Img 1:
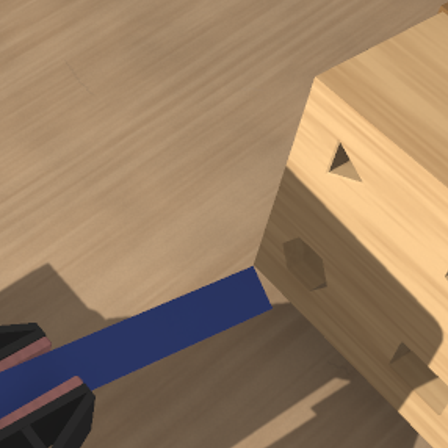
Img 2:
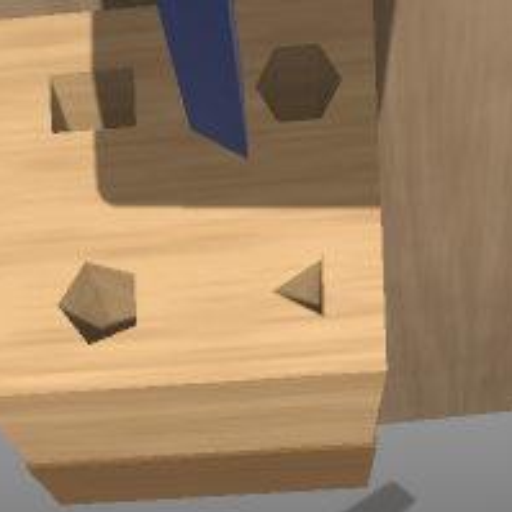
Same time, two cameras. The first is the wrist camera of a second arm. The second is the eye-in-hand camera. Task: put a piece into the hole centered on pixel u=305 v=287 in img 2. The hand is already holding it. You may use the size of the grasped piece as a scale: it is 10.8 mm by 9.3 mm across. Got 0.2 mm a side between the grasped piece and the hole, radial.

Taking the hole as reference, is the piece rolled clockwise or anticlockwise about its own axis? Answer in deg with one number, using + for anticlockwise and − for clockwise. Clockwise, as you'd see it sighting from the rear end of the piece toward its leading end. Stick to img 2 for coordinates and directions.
1
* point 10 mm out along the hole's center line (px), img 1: (312, 182)
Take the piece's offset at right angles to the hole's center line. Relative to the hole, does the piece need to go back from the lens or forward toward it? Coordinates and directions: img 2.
Forward toward the lens, 9.5 mm.
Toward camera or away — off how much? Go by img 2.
9.5 mm away from the camera.
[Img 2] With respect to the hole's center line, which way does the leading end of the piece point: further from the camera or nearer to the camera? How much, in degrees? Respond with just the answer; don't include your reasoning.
13° further
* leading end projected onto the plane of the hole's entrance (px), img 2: (242, 246)
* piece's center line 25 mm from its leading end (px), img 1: (176, 324)
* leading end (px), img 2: (227, 125)
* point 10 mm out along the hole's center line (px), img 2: (306, 261)
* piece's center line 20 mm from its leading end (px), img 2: (217, 68)
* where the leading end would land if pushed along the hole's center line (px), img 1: (369, 223)
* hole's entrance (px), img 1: (342, 166)
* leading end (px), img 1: (254, 290)
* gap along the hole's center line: 3.73 cm
